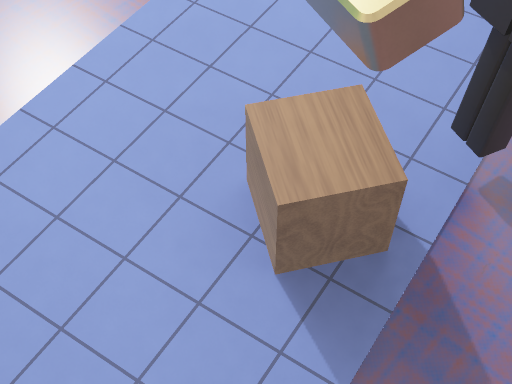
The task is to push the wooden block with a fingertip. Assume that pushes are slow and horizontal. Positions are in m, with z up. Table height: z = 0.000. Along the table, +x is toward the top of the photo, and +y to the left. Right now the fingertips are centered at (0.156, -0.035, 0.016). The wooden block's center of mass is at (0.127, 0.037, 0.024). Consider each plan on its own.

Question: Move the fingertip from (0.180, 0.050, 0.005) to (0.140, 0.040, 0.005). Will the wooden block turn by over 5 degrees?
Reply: No

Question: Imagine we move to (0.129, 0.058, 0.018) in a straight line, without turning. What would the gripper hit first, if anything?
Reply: The wooden block
